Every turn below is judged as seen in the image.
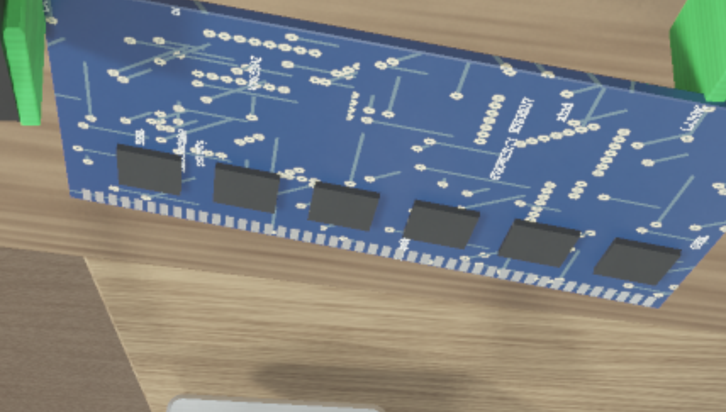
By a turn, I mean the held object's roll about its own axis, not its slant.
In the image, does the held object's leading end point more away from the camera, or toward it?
Away
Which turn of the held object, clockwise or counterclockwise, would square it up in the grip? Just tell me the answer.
Counterclockwise
